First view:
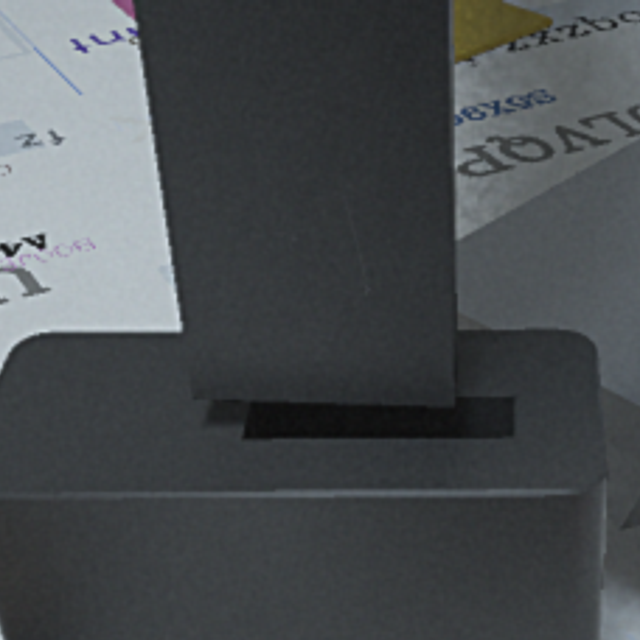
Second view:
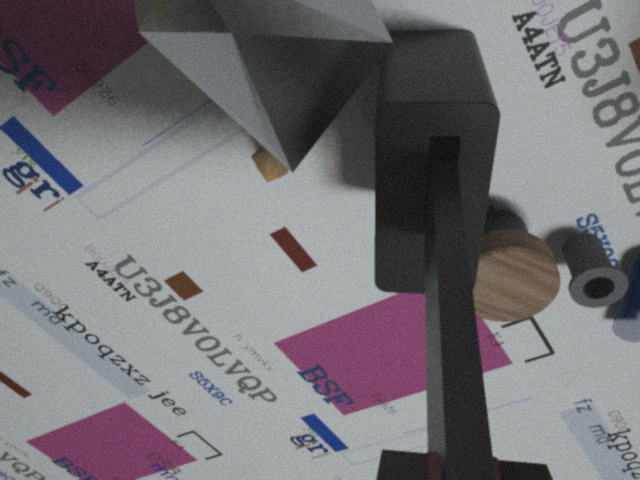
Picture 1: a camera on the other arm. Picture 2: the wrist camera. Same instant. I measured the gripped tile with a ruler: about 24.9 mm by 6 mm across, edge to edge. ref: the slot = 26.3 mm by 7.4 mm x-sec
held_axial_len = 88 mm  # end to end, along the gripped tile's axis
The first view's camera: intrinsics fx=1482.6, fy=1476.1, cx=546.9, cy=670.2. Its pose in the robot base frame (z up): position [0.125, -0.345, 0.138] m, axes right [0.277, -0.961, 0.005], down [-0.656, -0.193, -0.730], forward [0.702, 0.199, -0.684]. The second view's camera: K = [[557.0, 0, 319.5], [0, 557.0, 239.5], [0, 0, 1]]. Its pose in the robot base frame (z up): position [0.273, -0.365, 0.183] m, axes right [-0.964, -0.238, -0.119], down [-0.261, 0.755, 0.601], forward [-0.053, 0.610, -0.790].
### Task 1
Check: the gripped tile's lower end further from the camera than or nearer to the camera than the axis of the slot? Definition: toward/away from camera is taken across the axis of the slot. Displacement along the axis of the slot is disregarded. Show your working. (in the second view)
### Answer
The second view: tip at (439, 204), slot at (441, 182)
The first view: tip at (327, 388), slot at (380, 417)
Let g be the gap along the axis, d the offset away from the second view's camera, and s the offset to the right in the second view
s ≈ -0.9 mm
In the second view it looks 5.8 mm out along the axis: 0.52 g + 0.85 d + 0.01 s = 5.8
In the first view it looks 3.1 mm out along the axis: 0.84 g - 0.02 d - 0.55 s = 3.1
Solving: g = 3.2 mm, d = 4.9 mm
Answer: Further

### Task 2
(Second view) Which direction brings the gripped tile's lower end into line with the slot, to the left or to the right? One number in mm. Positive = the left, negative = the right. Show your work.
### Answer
Tip at (439, 204), slot at (441, 182)
Gap along the axis ≈ 3.3 mm
Pushed straight in, it lands at (439, 198)
Its miss has a component of 3.7 px to the left
Scale that way ≈ 3.91 px/mm
Offset = 3.7 / 3.91 = 0.9 mm
Answer: -0.9

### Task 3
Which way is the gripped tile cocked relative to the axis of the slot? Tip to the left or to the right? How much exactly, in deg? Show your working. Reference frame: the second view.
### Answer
Tip at (439, 204)
50 mm back along its center line: (448, 345)
If it were straight, that would be at (453, 350)
The difference has a component of 4.4 px to the left
At about 5.43 px/mm, that's 4.4 / 5.43 = 0.8 mm
Its tail end leans asin(0.8 / 50) = 1° that way, so its tip points to the right
Answer: Right, 1°

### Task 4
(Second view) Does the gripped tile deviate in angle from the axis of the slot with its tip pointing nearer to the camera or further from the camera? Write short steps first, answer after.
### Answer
Tip at (439, 204)
50 mm back along its center line: (448, 345)
If it were straight, that would be at (453, 350)
The difference has a component of 5.3 px nearer to the camera
At about 3.64 px/mm, that's 5.3 / 3.64 = 1.5 mm
Its tail end leans asin(1.5 / 50) = 2° that way, so its tip points further from the camera
Answer: Further

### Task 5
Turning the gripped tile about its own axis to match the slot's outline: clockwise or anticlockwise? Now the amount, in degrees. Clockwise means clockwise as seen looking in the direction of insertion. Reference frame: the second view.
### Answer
Anticlockwise, 1°

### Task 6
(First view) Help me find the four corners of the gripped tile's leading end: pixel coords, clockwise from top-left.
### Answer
(203, 368), (457, 375), (454, 408), (192, 400)

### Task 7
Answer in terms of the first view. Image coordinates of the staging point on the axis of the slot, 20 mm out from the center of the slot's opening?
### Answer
(364, 227)

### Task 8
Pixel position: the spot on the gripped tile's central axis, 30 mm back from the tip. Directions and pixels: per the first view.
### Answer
(302, 74)

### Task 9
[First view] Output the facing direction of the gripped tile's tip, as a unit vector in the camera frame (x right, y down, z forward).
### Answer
[-0.03, 0.74, 0.67]

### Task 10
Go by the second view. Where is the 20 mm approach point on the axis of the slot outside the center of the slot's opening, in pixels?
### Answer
(445, 226)

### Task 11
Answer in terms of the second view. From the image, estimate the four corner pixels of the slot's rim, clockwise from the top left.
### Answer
(430, 135), (460, 135), (451, 223), (424, 223)

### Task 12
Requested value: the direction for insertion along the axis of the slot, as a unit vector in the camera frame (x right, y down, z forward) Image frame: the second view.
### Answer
[0.12, -0.60, 0.79]

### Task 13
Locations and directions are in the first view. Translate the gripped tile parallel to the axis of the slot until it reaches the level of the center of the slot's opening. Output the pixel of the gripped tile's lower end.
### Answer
(330, 416)

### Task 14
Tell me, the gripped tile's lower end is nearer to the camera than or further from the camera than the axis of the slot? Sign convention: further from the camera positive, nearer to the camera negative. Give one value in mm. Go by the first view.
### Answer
+0.8

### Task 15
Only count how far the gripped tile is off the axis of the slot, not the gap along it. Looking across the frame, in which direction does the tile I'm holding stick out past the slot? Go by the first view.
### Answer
To the left.
